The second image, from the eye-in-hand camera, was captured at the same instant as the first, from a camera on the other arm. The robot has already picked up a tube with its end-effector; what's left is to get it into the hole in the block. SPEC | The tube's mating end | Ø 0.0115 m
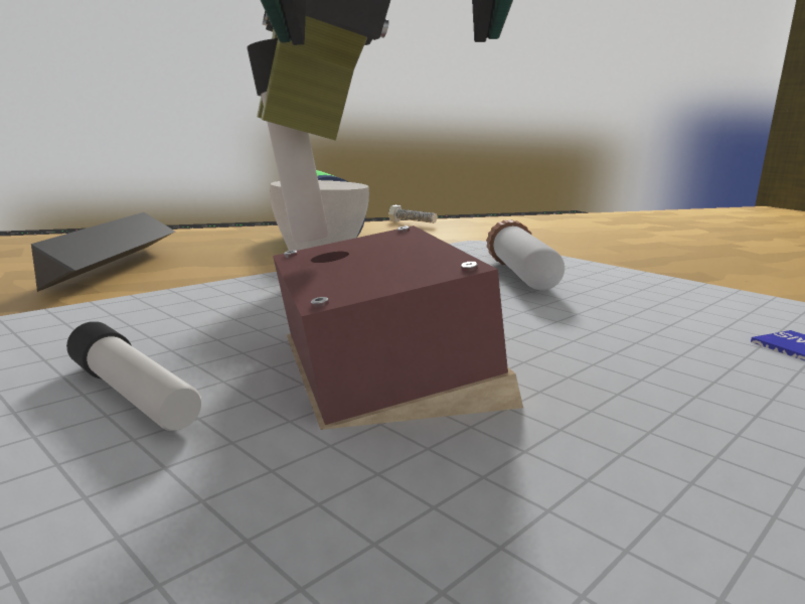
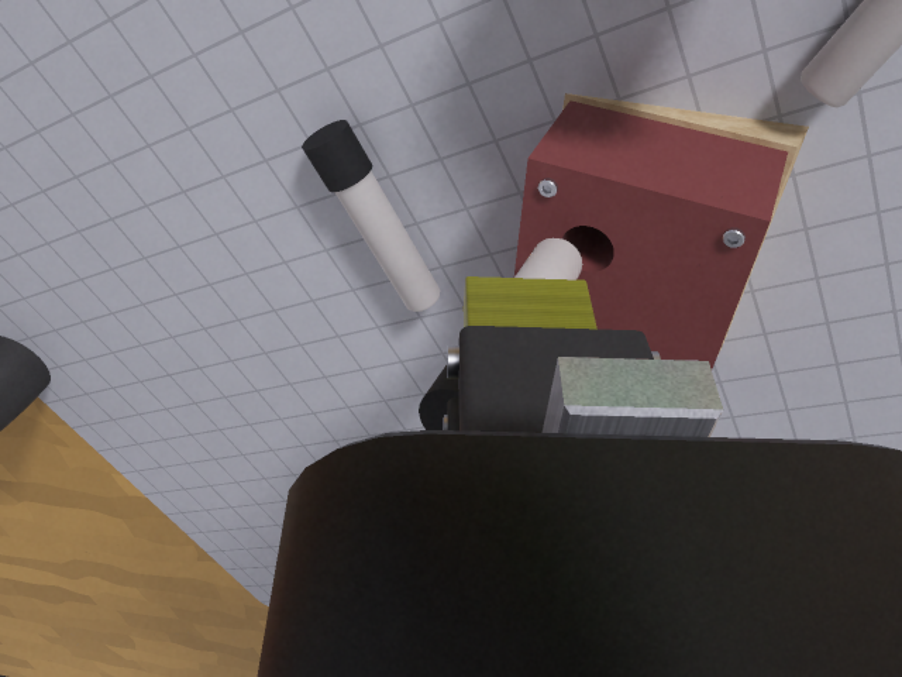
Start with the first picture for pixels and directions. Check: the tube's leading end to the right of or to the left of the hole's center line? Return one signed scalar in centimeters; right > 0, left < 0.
-0.46

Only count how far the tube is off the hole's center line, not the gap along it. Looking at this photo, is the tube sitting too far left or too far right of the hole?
It's sitting too far left.

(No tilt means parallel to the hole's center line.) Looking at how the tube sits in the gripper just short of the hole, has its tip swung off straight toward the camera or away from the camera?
Its tip has swung 6.3° toward the camera.

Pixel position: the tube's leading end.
(311, 239)

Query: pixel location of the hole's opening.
(329, 256)

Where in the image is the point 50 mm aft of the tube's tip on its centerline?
(276, 72)

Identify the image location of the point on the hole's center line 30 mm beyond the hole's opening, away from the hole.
(311, 161)

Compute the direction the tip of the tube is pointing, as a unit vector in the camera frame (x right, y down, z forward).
[0.17, 0.96, 0.23]

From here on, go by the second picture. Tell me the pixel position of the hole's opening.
(587, 249)

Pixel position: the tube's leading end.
(558, 259)

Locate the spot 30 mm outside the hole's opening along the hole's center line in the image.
(543, 331)

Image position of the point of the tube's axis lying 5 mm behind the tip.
(551, 270)

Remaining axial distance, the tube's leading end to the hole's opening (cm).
0.68 cm

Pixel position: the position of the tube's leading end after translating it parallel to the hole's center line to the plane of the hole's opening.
(567, 242)

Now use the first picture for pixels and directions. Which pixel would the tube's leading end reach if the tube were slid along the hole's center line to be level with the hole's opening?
(315, 259)
